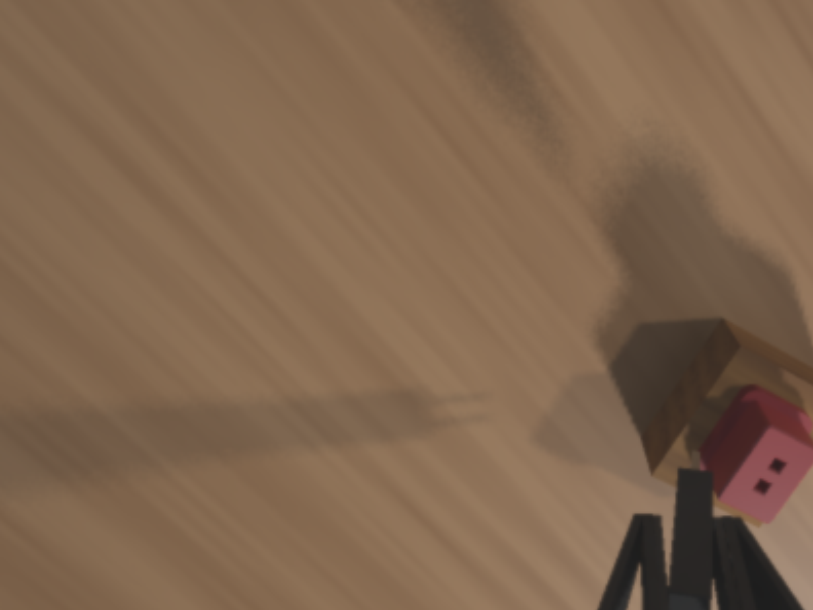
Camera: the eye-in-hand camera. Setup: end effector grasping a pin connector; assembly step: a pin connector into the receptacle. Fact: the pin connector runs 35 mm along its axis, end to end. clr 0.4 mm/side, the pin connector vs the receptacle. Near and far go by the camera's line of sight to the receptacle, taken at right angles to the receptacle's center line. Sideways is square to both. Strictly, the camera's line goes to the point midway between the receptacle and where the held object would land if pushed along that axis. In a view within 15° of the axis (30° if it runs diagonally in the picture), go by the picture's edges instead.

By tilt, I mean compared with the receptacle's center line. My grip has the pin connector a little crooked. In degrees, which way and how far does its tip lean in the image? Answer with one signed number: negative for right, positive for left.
-15°
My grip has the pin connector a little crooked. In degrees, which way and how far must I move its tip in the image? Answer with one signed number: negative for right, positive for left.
15°
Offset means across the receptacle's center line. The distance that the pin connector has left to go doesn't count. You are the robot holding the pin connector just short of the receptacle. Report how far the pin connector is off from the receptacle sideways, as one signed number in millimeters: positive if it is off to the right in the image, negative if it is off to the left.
-11.9 mm
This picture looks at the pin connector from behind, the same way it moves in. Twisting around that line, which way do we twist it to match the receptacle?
Clockwise.
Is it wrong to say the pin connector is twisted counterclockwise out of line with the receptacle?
No
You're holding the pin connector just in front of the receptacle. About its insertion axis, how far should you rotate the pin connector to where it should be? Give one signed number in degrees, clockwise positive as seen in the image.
+31°
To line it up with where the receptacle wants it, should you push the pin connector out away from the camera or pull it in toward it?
Push out
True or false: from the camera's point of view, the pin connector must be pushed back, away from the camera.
True
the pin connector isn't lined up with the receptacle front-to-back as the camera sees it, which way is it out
forward, toward the camera
